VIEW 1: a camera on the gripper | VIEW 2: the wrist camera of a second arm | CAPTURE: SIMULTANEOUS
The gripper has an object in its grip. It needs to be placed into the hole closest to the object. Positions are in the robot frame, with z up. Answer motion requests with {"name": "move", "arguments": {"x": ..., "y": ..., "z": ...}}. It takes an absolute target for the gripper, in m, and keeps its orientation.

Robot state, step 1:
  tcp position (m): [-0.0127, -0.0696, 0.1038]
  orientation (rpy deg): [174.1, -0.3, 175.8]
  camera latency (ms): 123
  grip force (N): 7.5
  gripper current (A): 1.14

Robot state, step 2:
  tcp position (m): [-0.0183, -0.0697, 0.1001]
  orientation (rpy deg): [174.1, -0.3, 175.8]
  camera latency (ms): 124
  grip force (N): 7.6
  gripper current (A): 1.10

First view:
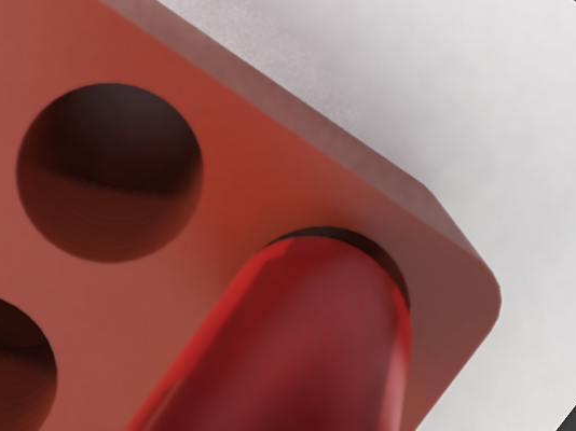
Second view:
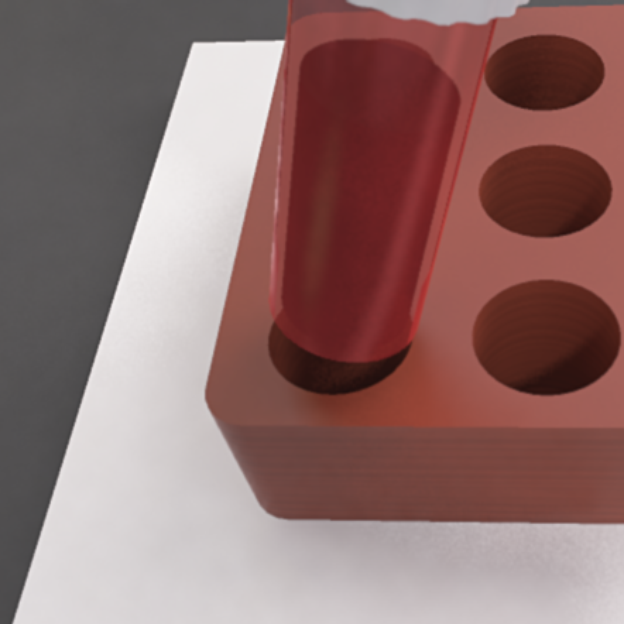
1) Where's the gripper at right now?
[-0.0183, -0.0697, 0.1001]

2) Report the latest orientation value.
[174.1, -0.3, 175.8]

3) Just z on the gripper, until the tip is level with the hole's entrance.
{"name": "move", "arguments": {"x": -0.0183, "y": -0.0697, "z": 0.0943}}
